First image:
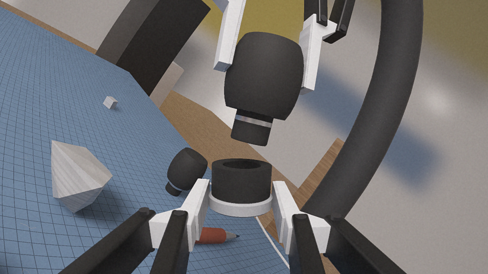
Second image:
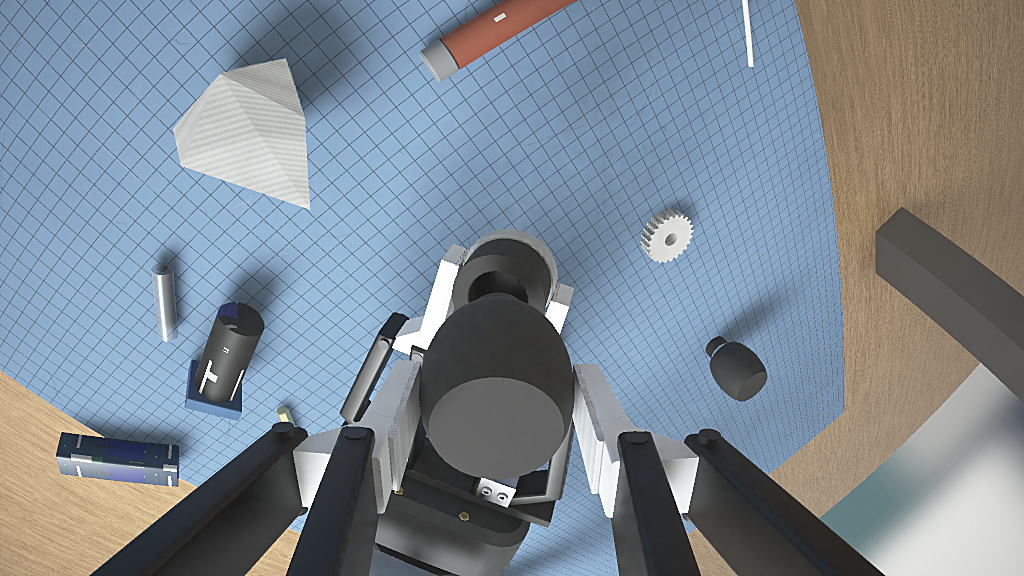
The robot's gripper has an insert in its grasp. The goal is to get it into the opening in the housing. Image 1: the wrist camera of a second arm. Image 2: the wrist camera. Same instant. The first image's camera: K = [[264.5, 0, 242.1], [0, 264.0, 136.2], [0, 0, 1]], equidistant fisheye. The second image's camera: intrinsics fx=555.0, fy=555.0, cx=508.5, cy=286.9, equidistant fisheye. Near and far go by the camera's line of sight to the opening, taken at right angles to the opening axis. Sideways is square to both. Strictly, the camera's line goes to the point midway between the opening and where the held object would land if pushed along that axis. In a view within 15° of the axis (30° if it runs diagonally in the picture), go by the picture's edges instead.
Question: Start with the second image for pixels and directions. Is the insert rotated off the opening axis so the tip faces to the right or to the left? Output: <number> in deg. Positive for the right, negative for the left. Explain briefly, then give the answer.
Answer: Tip at x=498, y=319
50 mm back along its center line: x=496, y=418
If it were straight, that would be at x=455, y=412
The difference has a component of 39.8 px to the right
At about 4.1 px/mm, that's 39.8 / 4.1 = 9.7 mm
Its tail end leans asin(9.7 / 50) = 11° that way, so its tip points to the left
Answer: -11
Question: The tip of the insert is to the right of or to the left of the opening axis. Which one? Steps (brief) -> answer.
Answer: Tip at x=498, y=319, opening at x=497, y=299
Gap along the axis ≈ 12.4 mm
Pushed straight in, it lands at x=505, y=302
Its miss has a component of 8.6 px to the right
Scale that way ≈ 2.94 px/mm
Offset = 8.6 / 2.94 = 2.9 mm
Answer: right
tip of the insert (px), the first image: x=248, y=141
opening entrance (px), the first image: x=241, y=164
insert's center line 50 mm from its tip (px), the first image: x=270, y=51
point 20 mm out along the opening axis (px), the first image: x=243, y=127
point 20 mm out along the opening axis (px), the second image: x=484, y=327
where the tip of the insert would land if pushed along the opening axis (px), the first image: x=247, y=164
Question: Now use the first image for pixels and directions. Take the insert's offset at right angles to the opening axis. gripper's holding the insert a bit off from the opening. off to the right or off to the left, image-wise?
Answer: to the right
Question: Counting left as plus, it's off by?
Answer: -2.9 mm
